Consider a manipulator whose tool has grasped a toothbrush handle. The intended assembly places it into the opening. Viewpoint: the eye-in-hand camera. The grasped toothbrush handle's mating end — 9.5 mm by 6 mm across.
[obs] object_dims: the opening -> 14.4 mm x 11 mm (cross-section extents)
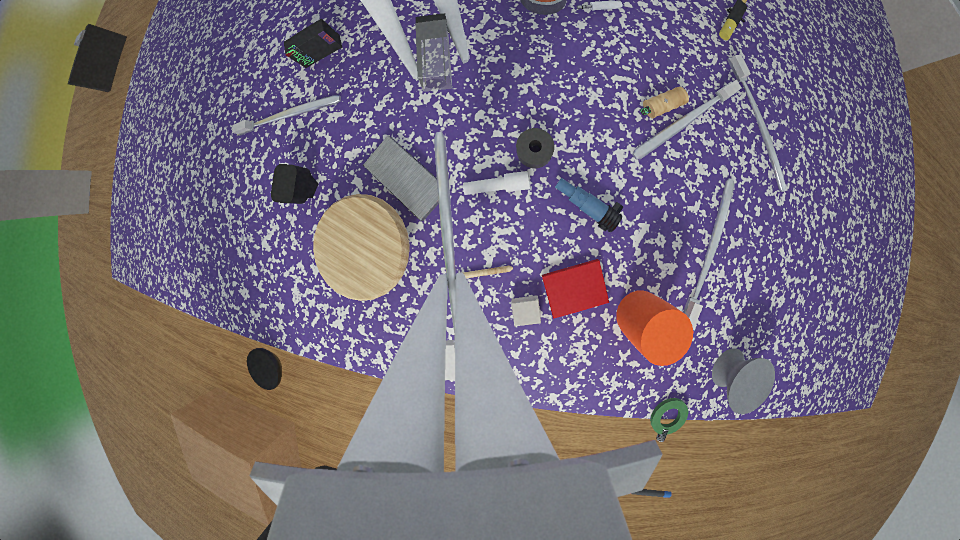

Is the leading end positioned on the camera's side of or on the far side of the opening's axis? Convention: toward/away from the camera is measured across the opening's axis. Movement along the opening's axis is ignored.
Far side
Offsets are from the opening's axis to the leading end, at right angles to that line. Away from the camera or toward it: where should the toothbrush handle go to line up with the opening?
Toward it
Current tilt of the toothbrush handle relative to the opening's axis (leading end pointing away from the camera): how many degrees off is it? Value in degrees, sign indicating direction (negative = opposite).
0.0
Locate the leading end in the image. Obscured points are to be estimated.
(439, 133)
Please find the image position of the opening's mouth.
(435, 83)
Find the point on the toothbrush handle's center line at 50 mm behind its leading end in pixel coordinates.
(446, 224)
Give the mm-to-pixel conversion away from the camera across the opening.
0.7
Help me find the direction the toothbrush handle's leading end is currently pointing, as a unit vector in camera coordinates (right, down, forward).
[-0.08, -0.99, -0.14]
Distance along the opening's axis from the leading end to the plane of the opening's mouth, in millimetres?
27.7 mm
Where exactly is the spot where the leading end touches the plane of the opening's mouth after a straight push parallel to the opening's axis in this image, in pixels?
(436, 86)
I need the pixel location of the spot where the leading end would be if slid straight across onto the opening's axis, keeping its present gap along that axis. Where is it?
(438, 130)
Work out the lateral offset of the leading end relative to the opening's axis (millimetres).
4.6 mm
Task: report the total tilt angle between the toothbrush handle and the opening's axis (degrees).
0.0°
